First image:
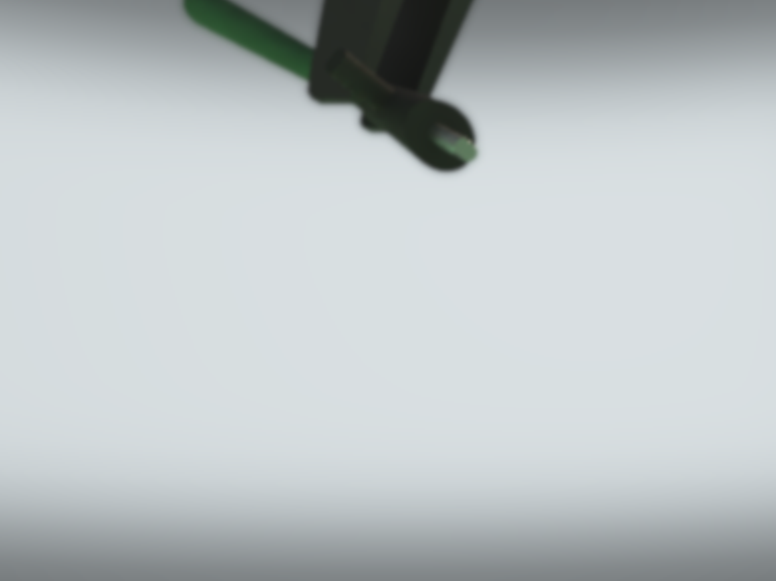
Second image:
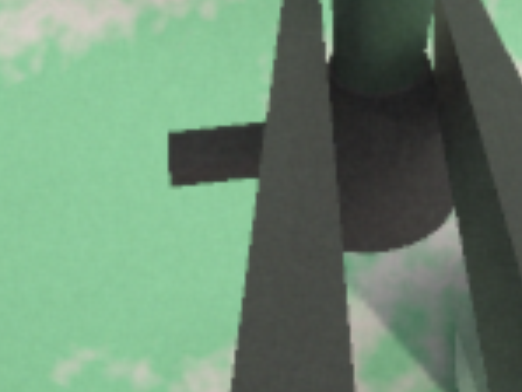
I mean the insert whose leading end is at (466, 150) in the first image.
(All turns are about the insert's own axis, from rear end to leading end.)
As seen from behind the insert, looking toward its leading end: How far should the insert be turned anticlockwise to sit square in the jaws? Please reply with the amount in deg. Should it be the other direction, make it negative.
-6
